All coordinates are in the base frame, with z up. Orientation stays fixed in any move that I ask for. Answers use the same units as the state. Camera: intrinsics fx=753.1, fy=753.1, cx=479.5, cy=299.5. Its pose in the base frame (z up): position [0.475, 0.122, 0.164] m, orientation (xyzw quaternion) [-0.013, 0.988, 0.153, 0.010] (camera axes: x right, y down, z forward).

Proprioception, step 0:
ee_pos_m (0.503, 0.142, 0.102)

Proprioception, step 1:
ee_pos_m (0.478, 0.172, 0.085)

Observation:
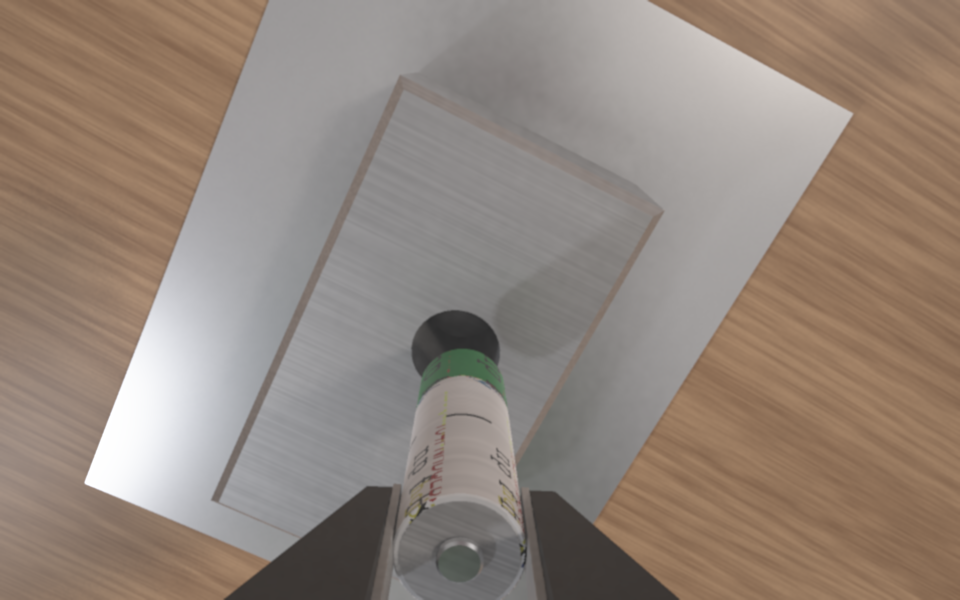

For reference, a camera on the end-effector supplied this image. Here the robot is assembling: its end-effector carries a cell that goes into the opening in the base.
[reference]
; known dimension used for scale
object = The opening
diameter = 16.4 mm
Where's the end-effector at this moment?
(0.478, 0.172, 0.085)

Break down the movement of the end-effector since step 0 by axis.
(-0.025, 0.030, -0.017)
